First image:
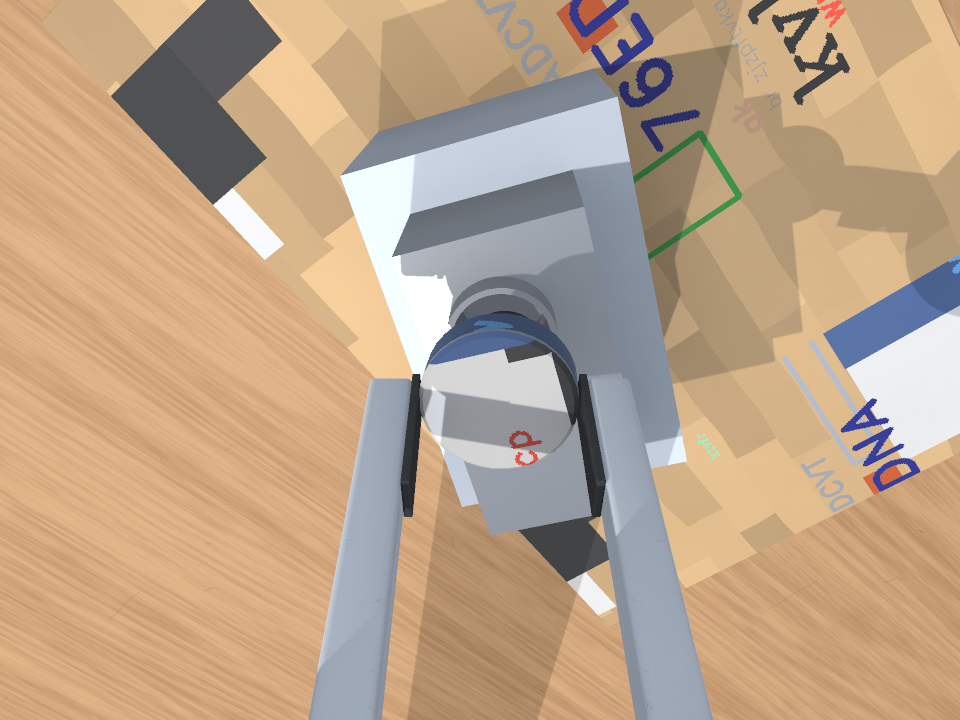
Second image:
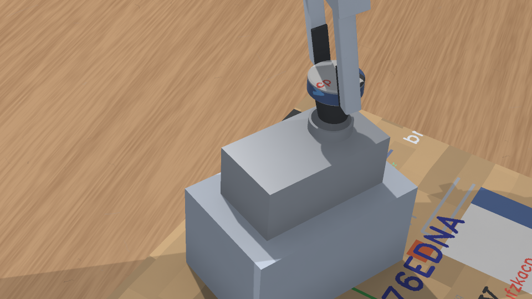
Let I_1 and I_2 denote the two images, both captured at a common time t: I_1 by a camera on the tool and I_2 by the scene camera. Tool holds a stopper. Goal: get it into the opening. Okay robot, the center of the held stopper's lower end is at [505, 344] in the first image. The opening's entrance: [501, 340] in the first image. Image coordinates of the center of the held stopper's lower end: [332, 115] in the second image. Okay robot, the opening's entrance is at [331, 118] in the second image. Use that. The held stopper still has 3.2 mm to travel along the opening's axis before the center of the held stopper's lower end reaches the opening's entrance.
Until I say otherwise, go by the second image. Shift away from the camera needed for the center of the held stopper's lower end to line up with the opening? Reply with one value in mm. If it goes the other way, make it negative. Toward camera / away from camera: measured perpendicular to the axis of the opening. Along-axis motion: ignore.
0.7
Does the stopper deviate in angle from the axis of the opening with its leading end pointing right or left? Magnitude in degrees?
Right, 1 deg
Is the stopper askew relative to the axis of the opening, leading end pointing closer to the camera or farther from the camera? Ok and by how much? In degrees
Closer, 2 deg
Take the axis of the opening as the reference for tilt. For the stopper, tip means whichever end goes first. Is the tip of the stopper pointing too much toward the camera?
Yes
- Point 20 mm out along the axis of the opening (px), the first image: [500, 377]
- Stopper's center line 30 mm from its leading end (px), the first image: [497, 405]
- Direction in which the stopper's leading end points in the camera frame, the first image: [0.08, -0.46, 0.88]
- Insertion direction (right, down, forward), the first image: [0.04, -0.46, 0.89]
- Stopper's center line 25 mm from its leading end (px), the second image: [335, 82]
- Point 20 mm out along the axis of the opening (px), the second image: [334, 92]
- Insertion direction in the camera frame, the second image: [-0.05, 0.75, 0.66]
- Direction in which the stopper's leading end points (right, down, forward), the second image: [-0.03, 0.78, 0.63]
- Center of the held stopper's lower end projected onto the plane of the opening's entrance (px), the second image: [332, 119]
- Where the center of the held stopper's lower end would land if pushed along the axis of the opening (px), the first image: [505, 339]
